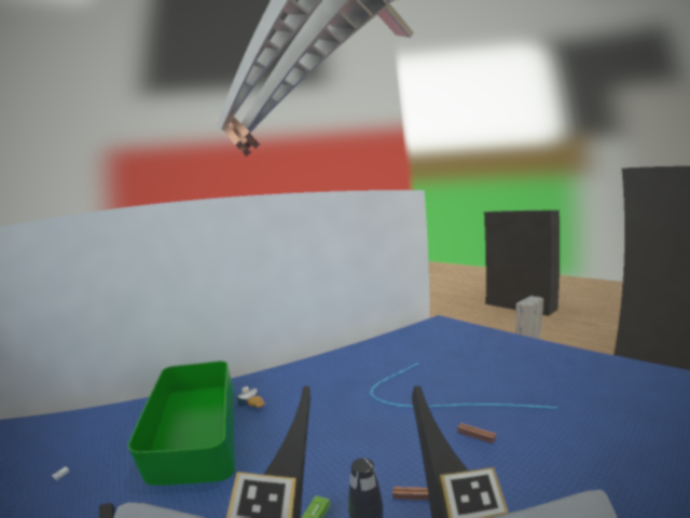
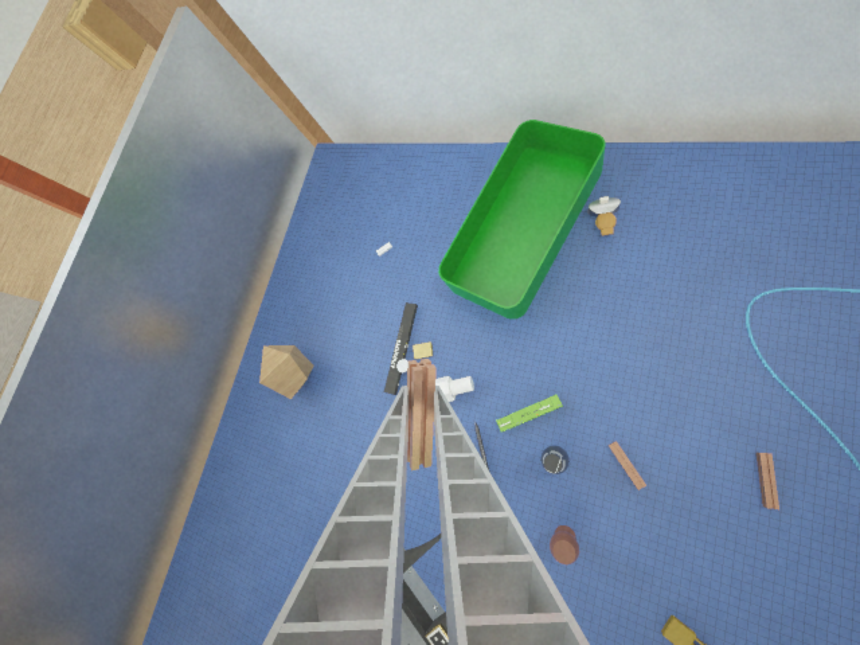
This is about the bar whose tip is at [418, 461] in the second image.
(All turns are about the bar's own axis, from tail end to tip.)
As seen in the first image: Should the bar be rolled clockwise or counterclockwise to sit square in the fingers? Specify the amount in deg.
18° counterclockwise
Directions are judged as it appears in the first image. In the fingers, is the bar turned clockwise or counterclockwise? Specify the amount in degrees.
18° clockwise
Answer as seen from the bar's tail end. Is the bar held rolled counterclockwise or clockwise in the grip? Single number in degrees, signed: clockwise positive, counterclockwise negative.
-18
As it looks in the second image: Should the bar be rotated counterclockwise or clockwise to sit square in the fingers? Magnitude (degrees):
18° clockwise
